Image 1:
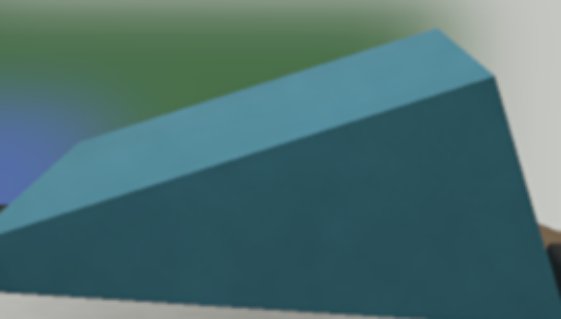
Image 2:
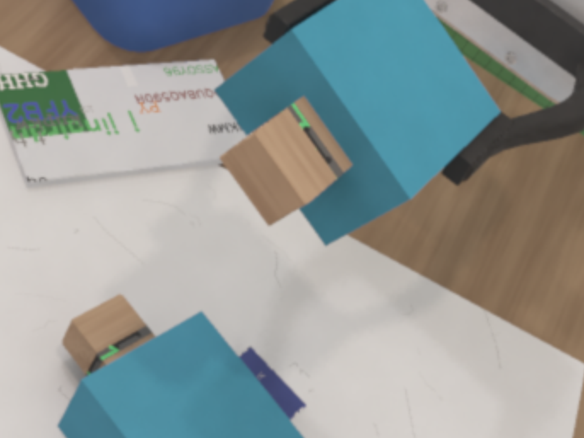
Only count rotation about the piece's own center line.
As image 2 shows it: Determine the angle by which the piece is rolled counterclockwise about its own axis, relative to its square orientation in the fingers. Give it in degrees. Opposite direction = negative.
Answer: -22

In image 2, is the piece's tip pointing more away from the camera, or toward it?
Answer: toward

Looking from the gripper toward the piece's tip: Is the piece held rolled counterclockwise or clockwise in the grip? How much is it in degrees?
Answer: counterclockwise, 22°

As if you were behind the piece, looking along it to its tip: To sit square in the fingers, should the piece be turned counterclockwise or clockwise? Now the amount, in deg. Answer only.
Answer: clockwise, 22°
